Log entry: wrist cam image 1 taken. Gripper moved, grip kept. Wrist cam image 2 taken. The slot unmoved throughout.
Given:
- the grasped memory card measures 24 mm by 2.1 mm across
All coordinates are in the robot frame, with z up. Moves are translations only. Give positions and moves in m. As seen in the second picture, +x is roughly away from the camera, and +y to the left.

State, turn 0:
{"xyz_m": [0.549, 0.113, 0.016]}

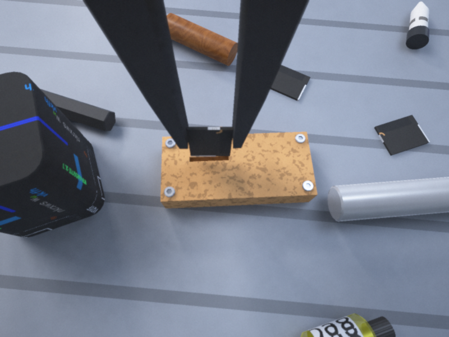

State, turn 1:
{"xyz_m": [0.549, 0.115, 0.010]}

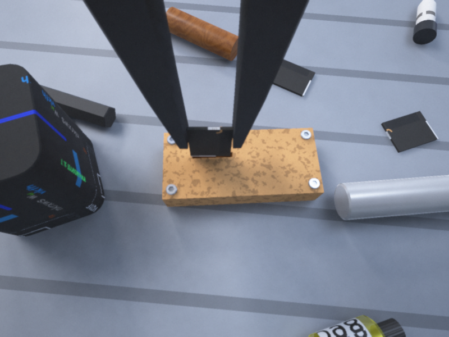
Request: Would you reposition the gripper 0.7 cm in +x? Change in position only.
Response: [0.007, 0.000, 0.000]
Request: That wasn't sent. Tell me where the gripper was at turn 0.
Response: [0.549, 0.113, 0.016]
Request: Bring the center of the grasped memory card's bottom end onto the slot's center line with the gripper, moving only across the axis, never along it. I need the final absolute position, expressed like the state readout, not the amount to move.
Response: [0.549, 0.114, 0.010]
